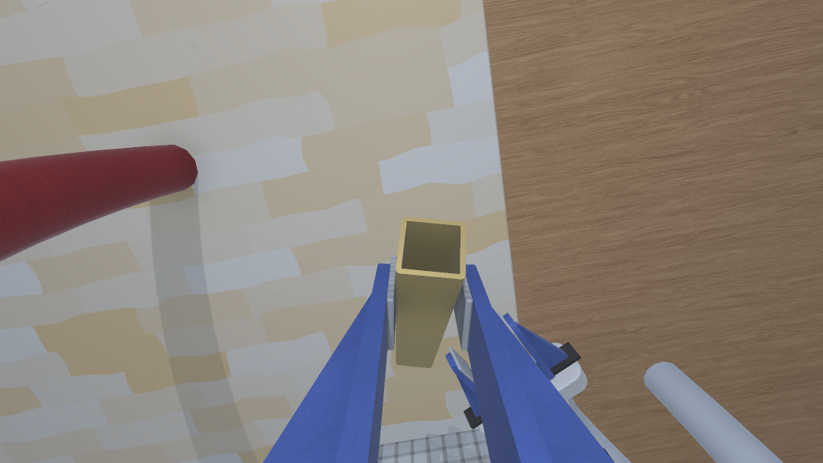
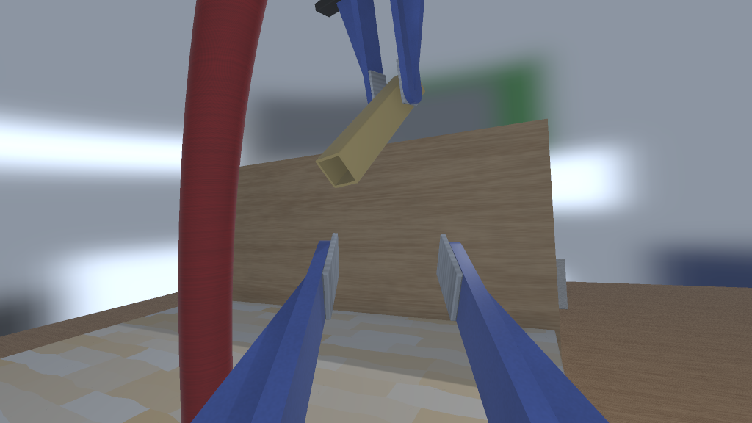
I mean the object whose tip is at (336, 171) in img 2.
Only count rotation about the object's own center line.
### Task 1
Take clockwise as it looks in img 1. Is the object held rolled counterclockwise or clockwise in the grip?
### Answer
Clockwise
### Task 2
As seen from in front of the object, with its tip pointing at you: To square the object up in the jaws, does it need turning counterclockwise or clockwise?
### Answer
Clockwise
